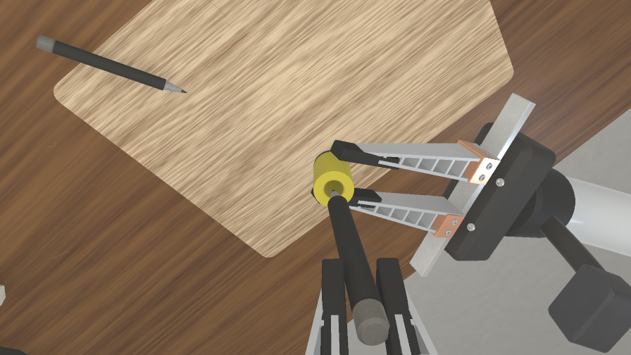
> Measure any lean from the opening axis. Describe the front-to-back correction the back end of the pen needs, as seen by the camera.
Leaning away from the camera
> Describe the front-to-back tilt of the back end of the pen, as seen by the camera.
Leaning toward the camera
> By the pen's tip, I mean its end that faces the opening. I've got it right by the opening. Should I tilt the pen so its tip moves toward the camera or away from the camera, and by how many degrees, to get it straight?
Tip toward the camera, 4°
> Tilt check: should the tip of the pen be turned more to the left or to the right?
right
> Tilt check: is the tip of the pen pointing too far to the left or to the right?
left
